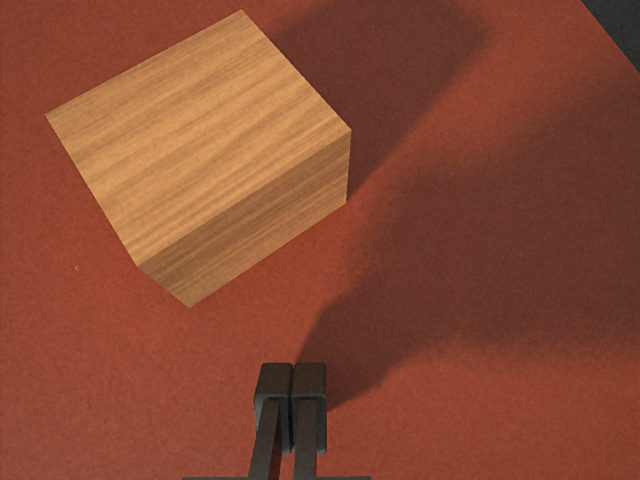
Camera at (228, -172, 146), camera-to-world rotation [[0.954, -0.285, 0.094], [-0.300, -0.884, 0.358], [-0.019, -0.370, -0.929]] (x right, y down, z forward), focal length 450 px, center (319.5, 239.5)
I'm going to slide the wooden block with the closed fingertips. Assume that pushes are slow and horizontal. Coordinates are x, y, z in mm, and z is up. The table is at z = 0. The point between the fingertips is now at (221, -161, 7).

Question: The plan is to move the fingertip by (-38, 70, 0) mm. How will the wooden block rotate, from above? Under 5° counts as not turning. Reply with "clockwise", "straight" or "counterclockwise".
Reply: clockwise

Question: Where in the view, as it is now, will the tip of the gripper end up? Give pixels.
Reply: (130, 218)
